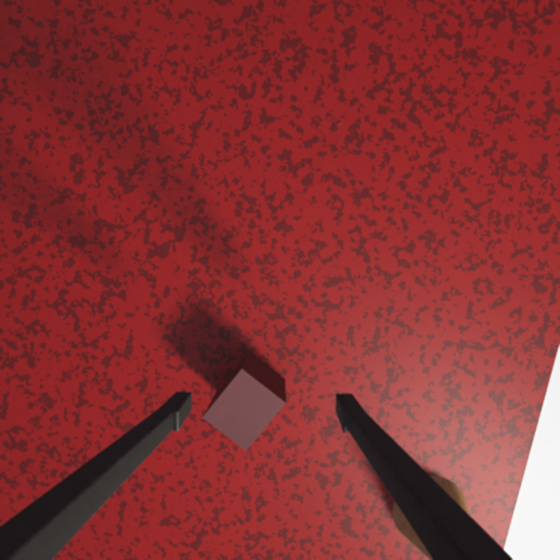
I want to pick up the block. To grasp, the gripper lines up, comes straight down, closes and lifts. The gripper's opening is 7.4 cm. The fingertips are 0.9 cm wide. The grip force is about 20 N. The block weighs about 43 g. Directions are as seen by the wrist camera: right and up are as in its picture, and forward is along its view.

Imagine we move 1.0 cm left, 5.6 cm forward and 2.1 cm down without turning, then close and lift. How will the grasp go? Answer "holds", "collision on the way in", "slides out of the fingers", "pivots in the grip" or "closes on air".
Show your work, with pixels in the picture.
Open fingertips: (202, 396) and (305, 397)
Their height above the table: 0.8 cm
Way in: clear.
The fingers overlap it by 2.7 cm from their tips.
Width at the pads: 4.6 cm
Once gripped, the pads press on it about 15° from head-on.
Weight: about 43 g
Center of mass: (247, 396), 0.7 cm horizontally from the middle of where it's gripped
The pads can hold that.
Answer: holds

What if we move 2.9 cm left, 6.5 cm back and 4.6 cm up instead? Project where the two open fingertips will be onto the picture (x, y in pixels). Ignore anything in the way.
(11, 337) and (276, 339)

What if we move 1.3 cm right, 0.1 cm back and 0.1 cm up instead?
(217, 400) and (361, 401)

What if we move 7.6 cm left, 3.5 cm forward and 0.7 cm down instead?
(91, 387) and (205, 388)

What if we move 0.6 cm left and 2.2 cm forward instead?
(193, 384) and (318, 385)

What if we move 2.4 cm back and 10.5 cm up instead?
(174, 180) and (347, 180)

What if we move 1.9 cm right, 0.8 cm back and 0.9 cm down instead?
(225, 426) and (378, 428)
